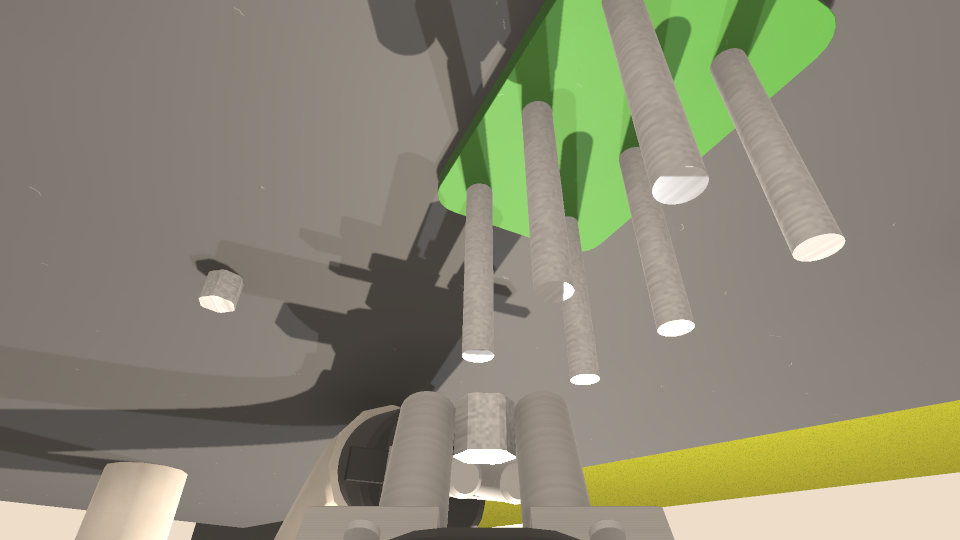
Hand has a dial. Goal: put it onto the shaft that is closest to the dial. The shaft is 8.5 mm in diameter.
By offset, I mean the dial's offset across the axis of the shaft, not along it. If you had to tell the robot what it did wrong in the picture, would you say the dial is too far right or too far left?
I'd say it's too far right.
